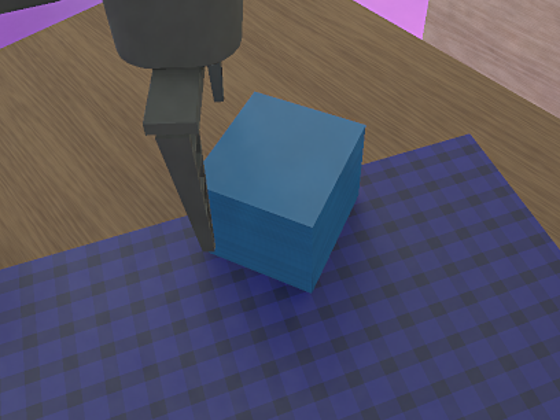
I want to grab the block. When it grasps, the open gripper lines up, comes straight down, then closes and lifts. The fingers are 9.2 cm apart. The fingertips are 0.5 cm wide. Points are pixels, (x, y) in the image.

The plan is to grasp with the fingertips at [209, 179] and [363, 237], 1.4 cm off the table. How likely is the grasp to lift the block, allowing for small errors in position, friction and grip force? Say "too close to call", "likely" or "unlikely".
likely
